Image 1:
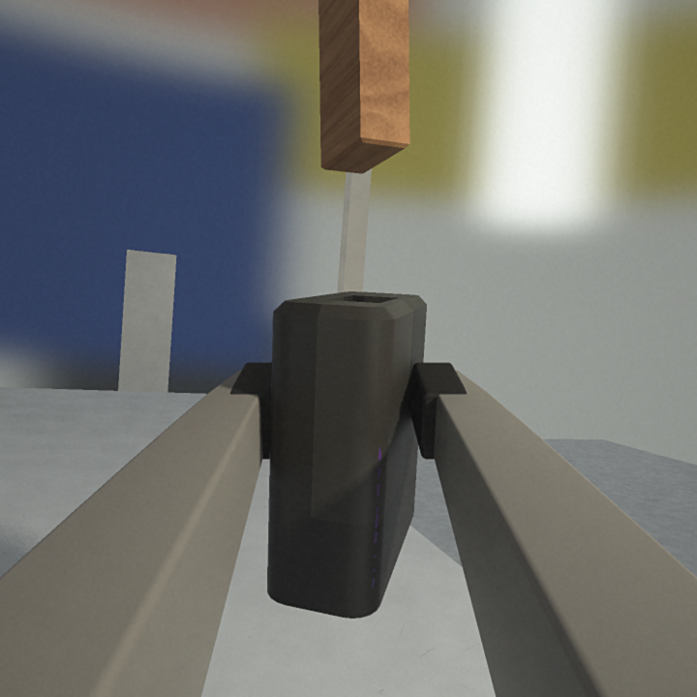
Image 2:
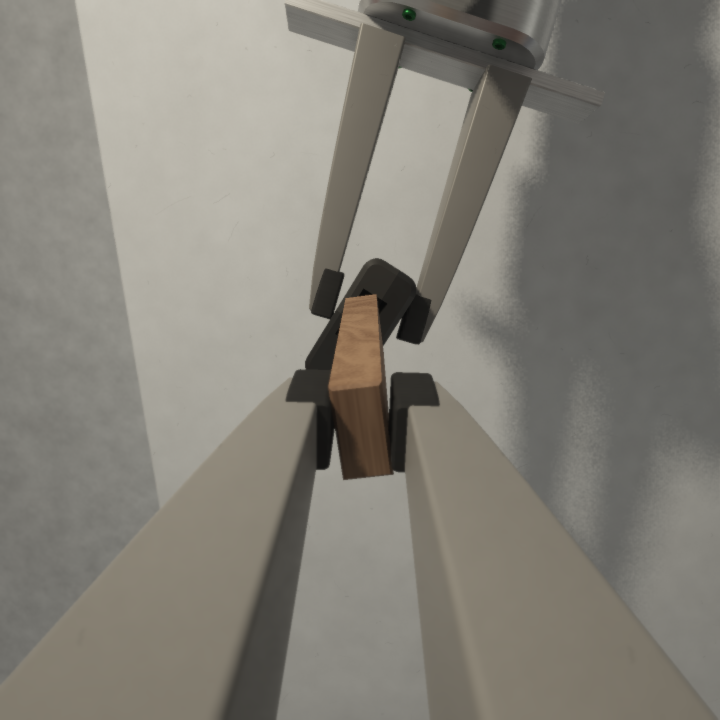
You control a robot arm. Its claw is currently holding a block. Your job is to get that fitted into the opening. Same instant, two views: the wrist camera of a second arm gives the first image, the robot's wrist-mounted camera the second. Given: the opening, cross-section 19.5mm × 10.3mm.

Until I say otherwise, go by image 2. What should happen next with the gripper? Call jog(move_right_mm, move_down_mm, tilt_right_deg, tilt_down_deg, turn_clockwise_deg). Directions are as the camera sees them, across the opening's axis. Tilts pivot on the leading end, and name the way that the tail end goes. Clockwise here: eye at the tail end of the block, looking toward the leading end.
jog(-2.0, 0.9, -1, -7, 39)

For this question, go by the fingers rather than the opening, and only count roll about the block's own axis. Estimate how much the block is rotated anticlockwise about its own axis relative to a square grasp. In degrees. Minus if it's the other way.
+9
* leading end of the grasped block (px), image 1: (362, 159)
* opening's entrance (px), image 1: (365, 298)
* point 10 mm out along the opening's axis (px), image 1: (367, 247)
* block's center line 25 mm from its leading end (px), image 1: (361, 25)
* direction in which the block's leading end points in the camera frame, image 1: [0.01, 1.00, 0.03]
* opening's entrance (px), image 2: (361, 318)
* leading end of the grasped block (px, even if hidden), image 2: (364, 325)
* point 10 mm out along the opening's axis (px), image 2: (360, 322)
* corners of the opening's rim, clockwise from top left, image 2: (363, 288), (387, 303), (358, 348), (334, 334)
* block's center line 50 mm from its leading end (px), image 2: (363, 377)
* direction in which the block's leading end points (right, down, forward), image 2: [0.02, -0.30, 0.95]
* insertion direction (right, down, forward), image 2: [0.03, -0.18, 0.98]
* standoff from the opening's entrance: 26.3 mm
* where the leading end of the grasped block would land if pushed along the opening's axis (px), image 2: (366, 316)
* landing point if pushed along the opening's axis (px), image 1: (356, 298)

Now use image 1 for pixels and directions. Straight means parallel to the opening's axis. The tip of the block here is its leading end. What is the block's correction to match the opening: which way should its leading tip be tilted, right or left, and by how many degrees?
Left, 3 degrees

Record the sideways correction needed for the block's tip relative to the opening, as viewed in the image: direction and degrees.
Left, 3°

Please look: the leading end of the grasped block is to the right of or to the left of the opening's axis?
left

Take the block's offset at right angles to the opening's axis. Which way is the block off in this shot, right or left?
It's off to the left.

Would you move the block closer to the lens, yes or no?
No

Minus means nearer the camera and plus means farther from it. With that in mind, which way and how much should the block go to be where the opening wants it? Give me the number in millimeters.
+1.5 mm

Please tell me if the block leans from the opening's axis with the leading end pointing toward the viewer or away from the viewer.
toward

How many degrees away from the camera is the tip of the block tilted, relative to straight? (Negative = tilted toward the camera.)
-7°
